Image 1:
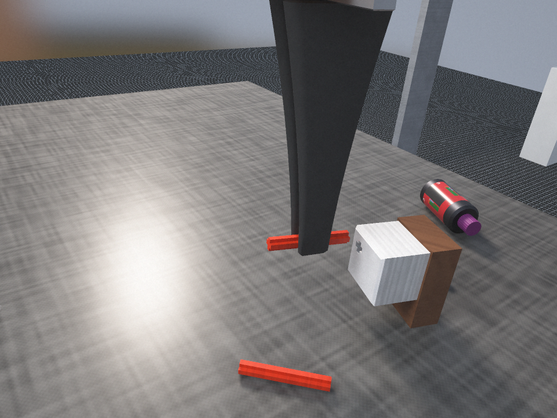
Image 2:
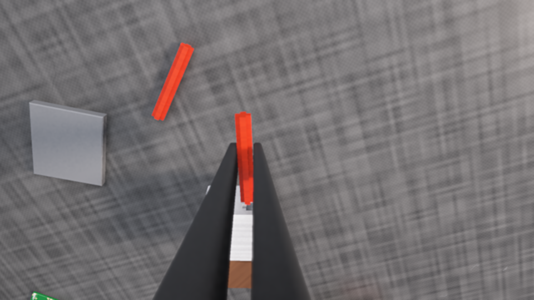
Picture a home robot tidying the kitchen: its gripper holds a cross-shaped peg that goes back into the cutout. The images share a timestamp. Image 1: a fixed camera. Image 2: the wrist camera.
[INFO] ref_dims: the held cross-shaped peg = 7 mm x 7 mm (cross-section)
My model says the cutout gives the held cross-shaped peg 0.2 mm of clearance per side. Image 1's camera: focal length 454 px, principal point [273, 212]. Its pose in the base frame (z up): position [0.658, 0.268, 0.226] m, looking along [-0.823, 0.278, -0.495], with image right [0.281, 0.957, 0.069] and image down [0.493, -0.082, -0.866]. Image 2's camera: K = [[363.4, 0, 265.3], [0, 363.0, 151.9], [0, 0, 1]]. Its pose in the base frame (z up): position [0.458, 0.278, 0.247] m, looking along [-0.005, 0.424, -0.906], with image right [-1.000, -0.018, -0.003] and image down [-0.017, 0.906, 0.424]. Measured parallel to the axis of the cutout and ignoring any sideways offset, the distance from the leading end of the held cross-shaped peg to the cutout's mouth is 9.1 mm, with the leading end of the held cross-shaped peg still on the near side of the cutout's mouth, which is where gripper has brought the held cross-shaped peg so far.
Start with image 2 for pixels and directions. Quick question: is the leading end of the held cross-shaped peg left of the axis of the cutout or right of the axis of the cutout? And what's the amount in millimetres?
Left, 1 mm
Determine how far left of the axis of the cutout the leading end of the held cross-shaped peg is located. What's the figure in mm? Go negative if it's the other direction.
1
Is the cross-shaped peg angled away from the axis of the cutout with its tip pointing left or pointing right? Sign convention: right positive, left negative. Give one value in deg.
2
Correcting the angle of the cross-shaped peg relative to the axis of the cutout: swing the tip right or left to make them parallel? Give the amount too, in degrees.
Left, 2 deg
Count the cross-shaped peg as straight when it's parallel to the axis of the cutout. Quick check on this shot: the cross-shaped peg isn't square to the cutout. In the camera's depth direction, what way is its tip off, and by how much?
Away from the camera, 2°
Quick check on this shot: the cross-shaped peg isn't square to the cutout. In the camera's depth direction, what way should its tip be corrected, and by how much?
Toward the camera, 2°
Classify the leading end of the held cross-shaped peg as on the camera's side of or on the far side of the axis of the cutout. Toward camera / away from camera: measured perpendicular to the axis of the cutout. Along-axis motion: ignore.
Camera's side
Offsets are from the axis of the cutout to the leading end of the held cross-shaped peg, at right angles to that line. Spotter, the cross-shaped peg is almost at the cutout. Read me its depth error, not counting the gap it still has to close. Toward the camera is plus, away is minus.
+8 mm
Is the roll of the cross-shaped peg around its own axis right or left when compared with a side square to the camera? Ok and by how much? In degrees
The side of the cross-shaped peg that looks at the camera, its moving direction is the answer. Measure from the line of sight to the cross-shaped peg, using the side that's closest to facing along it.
Can't tell exactly from this view: probably between 15 deg left and 18 deg right. A closer look or another angle would help.
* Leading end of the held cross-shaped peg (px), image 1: [346, 236]
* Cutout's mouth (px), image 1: [358, 247]
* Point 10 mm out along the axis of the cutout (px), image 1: [342, 248]
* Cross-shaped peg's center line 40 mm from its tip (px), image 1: [280, 243]
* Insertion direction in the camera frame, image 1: [0.96, -0.08, 0.28]
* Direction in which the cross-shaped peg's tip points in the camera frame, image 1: [0.94, -0.07, 0.33]
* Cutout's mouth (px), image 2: [249, 206]
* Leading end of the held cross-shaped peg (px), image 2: [247, 200]
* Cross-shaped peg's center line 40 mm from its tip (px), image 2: [243, 127]
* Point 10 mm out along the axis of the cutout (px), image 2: [249, 190]
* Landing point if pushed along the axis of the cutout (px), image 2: [247, 215]
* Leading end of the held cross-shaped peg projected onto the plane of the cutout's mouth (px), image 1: [361, 235]
